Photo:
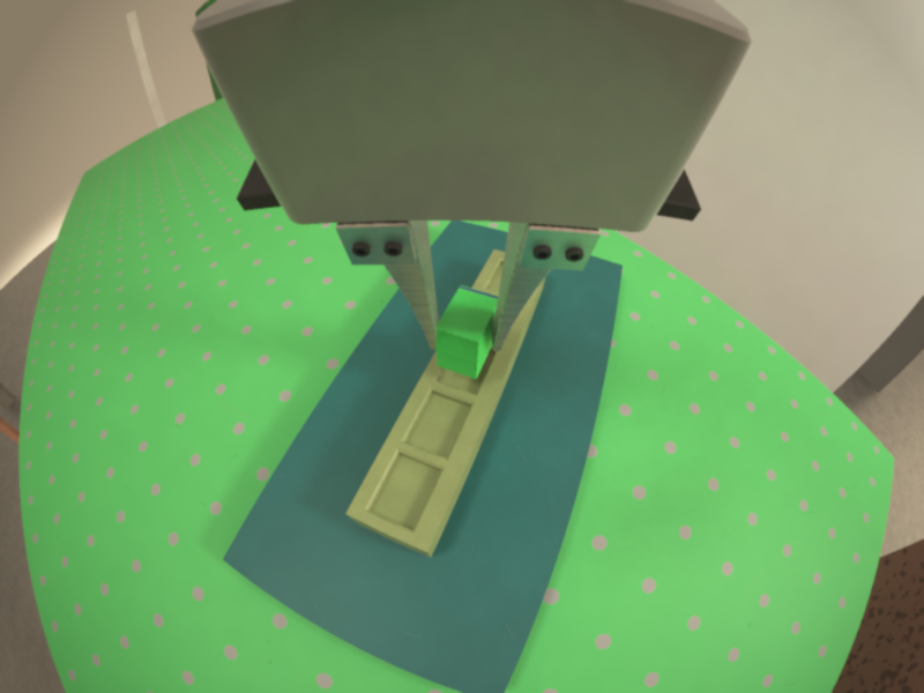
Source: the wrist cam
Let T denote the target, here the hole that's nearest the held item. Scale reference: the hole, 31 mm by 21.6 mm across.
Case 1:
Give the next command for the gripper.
It's lined up and straight, so guide it straight in.
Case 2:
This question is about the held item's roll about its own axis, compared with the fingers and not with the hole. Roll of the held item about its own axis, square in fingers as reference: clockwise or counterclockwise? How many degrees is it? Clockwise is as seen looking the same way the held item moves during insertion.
clockwise, 21 degrees
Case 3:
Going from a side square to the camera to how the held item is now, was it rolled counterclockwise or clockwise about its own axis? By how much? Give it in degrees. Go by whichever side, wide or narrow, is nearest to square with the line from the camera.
clockwise, 20 degrees
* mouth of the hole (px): [467, 363]
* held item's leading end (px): [467, 350]
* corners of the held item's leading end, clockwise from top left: [460, 324], [496, 335], [476, 379], [437, 366]
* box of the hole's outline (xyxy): [436, 336, 496, 393]
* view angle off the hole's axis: 35 degrees
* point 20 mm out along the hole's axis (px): [467, 339]
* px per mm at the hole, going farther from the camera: 1.5
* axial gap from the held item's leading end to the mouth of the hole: 0.011 m
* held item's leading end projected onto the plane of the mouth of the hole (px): [467, 362]
